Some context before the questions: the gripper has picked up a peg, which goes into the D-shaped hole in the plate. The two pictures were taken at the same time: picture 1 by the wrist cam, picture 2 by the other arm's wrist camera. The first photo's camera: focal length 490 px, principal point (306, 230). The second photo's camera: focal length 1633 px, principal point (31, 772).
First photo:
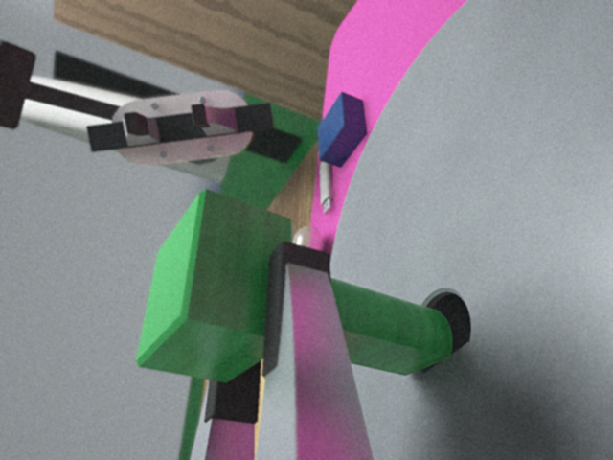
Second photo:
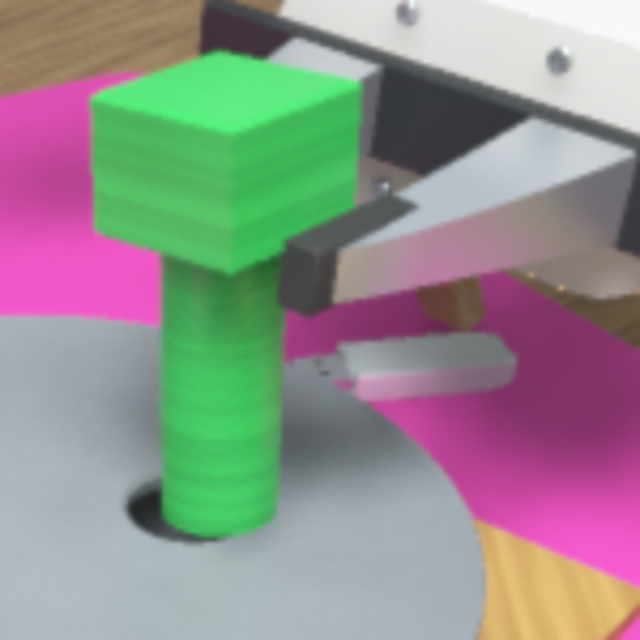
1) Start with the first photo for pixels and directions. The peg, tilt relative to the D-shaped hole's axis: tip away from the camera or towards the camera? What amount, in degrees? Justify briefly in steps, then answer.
If it were straight, the peg would be seen about 54° from end-on
It's seen about 48° from end-on
Its tail end leans 54 - 48 = 6° towards the camera, so its tip points away from the camera
Final answer: away, 6°
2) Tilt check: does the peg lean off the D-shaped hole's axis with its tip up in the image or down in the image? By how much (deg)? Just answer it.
down, 2°
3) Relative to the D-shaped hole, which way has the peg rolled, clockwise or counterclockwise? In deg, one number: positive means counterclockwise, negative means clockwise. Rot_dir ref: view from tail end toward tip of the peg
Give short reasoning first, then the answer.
Across its tip, its midline runs from (419, 318) to (427, 375)
Matched to the D-shaped hole, that would run from (417, 319) to (430, 374)
So it's rolled about 6° clockwise
Final answer: -6
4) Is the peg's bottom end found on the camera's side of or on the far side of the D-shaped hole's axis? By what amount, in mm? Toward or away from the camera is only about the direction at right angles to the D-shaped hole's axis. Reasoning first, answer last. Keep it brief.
The first photo: tip at (423, 345), D-shaped hole at (439, 332)
The second photo: tip at (219, 507), D-shaped hole at (188, 504)
Let g be the gap along the axis, d the offset away from the first photo's camera, and s the offset downward in the first photo
s ≈ 4.7 mm
In the first photo it looks 3.6 mm out along the axis: 0.79 g + 0.61 d - 0.01 s = 3.6
In the second photo it looks -0.1 mm out along the axis: 0.84 g - 0.51 d + 0.2 s = -0.1
Solving: g = 1.3 mm, d = 4.2 mm
Final answer: far side, 4.2 mm
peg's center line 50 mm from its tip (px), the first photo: (272, 306)
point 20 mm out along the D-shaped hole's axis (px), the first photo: (379, 318)
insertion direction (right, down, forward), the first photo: [0.90, 0.26, 0.35]
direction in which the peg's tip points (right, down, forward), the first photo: [0.85, 0.30, 0.43]
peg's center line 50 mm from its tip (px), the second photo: (223, 248)
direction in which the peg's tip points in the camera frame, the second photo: [0.06, 0.79, 0.61]
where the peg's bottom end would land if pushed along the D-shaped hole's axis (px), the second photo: (219, 513)
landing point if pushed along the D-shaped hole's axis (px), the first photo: (427, 346)
